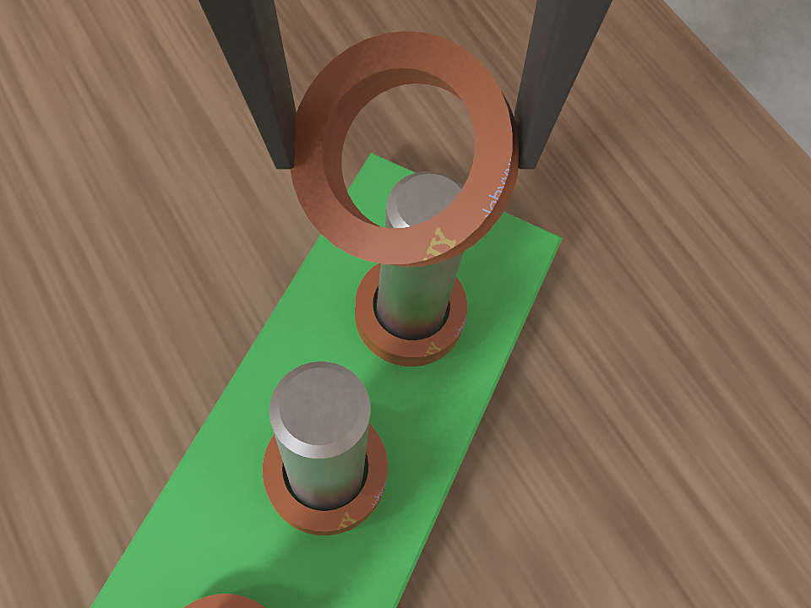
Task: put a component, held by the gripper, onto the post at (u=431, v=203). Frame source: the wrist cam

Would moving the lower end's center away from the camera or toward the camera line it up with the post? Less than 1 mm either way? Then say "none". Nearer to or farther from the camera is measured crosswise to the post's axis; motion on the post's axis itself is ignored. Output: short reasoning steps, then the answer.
Lower end at (411,158), post at (431,203)
Gap along the axis ≈ 47.8 mm
Pushed straight on, it lands at (391,298)
Its miss has a component of 100.4 px toward the camera
Scale that way ≈ 4.24 px/mm
Offset = 100.4 / 4.24 = 23.7 mm
Final answer: away

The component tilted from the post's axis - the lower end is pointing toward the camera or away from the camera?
away

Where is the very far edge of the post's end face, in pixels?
(436,174)

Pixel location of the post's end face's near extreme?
(426,233)

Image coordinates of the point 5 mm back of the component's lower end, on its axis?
(401,151)

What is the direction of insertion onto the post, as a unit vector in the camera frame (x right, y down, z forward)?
[-0.07, 0.41, 0.91]

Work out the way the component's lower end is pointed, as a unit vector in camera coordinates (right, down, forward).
[0.28, 0.00, 0.96]

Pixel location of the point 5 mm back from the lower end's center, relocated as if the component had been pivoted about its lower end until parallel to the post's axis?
(414,137)

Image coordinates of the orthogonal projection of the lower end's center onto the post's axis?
(464,40)
